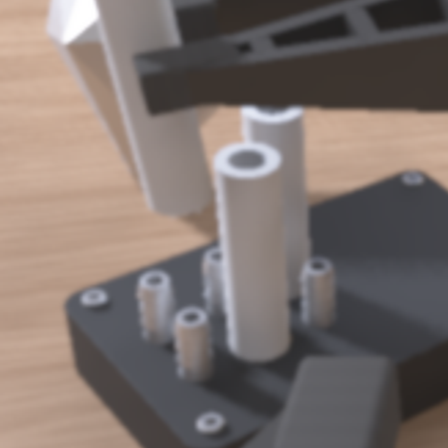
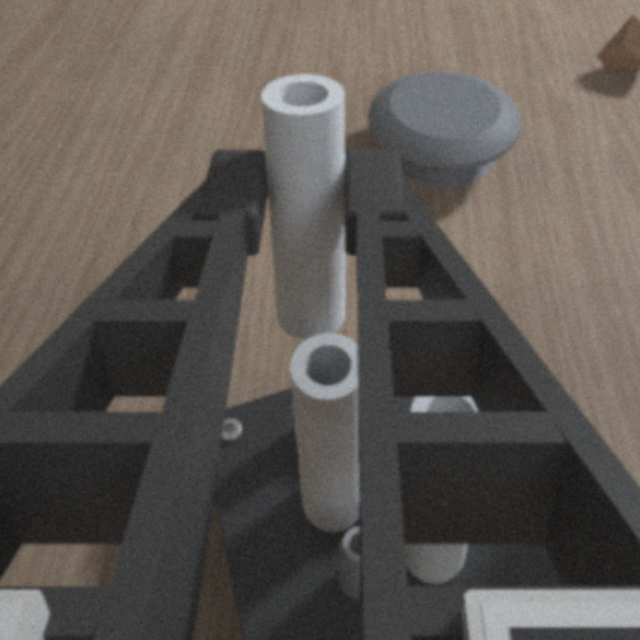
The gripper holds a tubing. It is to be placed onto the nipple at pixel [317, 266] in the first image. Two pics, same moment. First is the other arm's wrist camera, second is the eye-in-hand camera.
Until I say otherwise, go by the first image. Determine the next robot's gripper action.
Swing the tubing's top 7° right, pivoting on its leading end. Shift the tubing 23.1 mm right and 11.7 mm away from the camera. Then push it straight on.
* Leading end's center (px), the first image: (181, 198)
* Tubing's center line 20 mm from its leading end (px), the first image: (155, 96)
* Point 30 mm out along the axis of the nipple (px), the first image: (313, 131)
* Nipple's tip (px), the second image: (359, 543)
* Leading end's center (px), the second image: (311, 315)
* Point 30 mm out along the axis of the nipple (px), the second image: (359, 443)
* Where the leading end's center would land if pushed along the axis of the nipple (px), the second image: (316, 400)
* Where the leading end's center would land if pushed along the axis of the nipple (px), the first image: (194, 312)
